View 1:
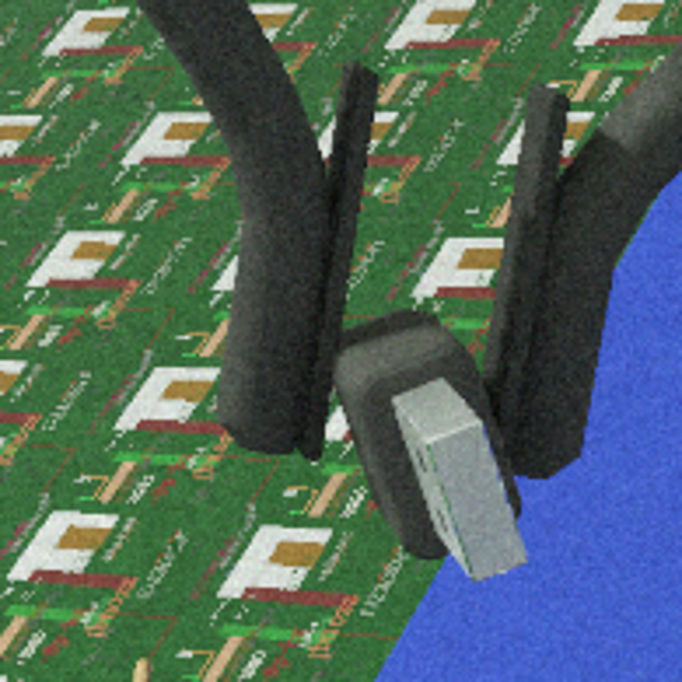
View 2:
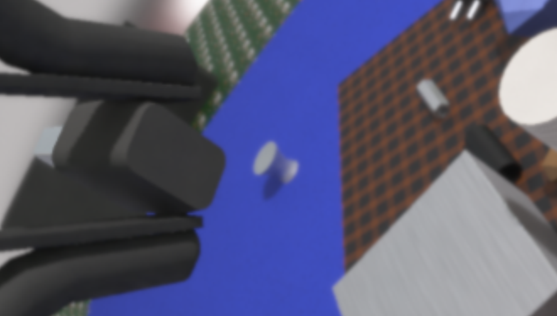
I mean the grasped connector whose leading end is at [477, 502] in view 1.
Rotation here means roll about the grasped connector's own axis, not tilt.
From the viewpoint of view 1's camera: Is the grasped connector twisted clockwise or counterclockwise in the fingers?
counterclockwise

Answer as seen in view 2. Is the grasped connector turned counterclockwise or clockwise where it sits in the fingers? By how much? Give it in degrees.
28 degrees clockwise
